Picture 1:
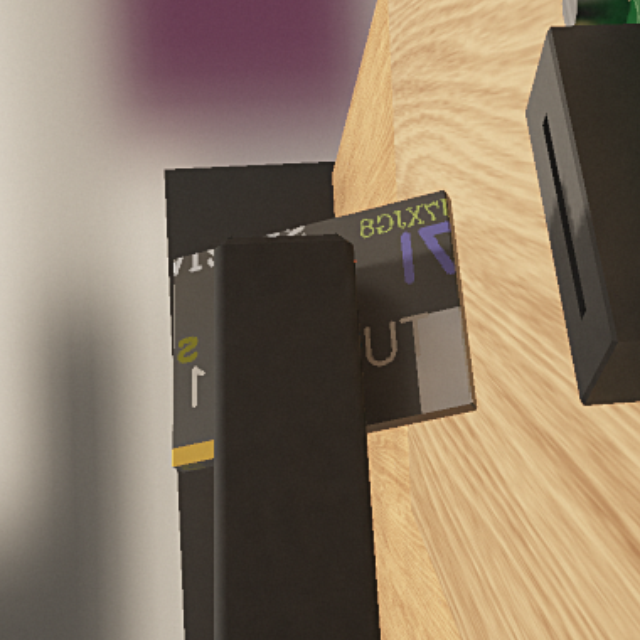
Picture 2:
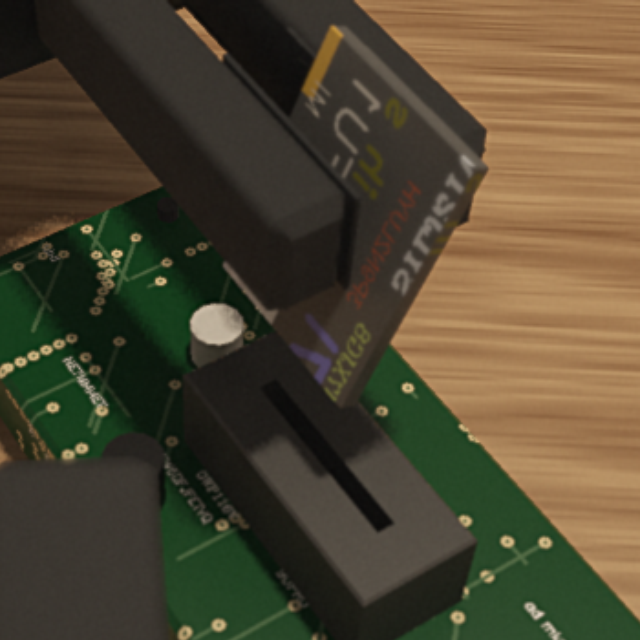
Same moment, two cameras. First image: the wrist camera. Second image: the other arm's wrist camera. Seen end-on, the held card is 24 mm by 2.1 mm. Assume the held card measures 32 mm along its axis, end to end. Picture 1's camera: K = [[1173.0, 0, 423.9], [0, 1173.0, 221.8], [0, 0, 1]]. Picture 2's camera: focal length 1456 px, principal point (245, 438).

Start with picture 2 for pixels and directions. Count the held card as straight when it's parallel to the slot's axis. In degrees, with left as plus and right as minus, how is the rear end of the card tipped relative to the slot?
-19°
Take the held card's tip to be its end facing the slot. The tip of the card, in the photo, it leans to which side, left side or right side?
left
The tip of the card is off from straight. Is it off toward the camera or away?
toward
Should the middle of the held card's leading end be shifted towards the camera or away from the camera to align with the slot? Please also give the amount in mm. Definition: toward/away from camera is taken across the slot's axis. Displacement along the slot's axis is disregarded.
Towards, 7.1 mm
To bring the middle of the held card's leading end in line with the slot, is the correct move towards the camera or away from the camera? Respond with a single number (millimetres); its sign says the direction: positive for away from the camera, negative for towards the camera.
-7.1
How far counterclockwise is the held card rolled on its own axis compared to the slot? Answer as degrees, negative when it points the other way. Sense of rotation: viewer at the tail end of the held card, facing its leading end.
0
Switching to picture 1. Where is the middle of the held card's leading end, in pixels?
(461, 295)
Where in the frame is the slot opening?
(563, 212)
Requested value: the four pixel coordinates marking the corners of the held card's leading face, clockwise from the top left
(445, 189), (451, 198), (478, 410), (471, 403)
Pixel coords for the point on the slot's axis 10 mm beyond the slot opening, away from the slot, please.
(470, 217)
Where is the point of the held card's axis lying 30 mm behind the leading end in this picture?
(193, 357)
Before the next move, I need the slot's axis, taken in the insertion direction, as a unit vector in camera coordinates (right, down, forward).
[0.99, -0.05, 0.13]
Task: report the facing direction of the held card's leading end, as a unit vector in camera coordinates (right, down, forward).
[0.94, -0.24, -0.23]
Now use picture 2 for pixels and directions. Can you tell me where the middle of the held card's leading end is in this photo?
(286, 334)
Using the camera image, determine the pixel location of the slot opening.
(324, 453)
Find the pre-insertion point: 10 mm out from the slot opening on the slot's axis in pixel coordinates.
(330, 400)
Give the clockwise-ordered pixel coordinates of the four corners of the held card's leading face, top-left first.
(222, 267), (236, 265), (353, 406), (340, 409)
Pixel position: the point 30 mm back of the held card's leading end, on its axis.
(399, 110)
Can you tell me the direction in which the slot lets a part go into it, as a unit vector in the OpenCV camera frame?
[-0.02, 0.59, 0.81]
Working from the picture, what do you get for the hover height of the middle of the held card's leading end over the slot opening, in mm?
12.2 mm
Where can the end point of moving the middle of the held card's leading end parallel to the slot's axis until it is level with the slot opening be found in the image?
(282, 400)
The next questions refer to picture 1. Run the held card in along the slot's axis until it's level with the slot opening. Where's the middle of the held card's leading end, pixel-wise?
(578, 287)
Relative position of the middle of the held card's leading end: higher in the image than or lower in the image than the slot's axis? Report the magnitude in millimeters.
Lower, 7.9 mm
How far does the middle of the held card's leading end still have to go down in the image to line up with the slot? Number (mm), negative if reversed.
-7.9
